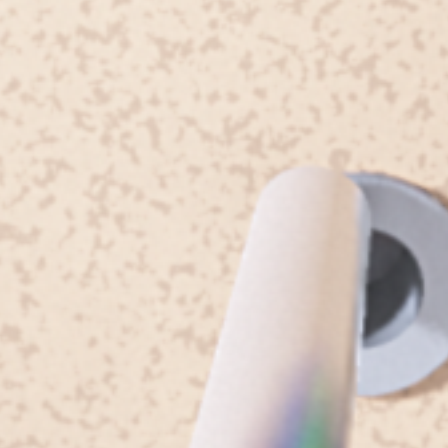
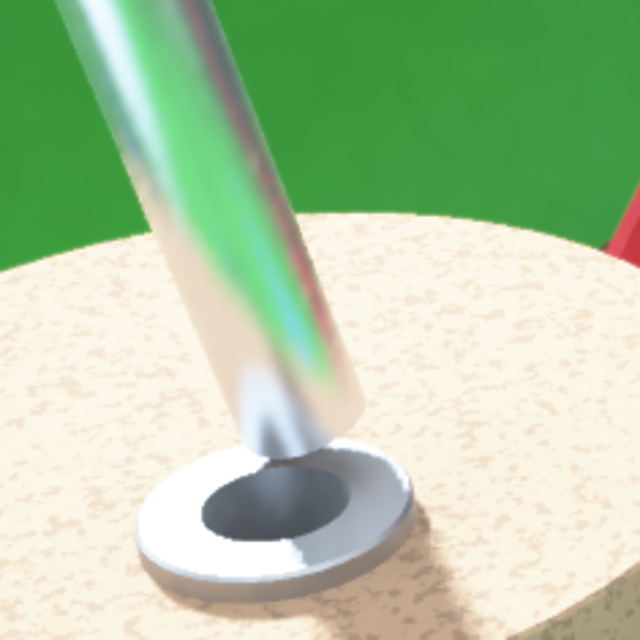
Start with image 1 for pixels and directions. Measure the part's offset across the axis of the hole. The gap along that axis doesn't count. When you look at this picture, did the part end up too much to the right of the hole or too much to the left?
left
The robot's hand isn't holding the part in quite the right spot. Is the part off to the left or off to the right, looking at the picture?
It's off to the left.
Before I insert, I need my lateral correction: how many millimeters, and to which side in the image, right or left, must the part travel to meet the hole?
5 mm, right
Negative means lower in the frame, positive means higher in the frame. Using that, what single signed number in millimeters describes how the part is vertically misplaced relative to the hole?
+8 mm
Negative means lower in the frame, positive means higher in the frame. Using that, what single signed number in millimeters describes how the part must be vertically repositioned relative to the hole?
-8 mm
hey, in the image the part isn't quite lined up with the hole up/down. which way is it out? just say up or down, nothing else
up
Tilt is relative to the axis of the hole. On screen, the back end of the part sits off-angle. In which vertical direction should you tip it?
Up
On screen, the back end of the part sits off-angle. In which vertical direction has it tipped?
Down
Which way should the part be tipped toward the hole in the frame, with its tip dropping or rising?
dropping
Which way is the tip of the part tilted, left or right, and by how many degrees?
Right, 4 degrees
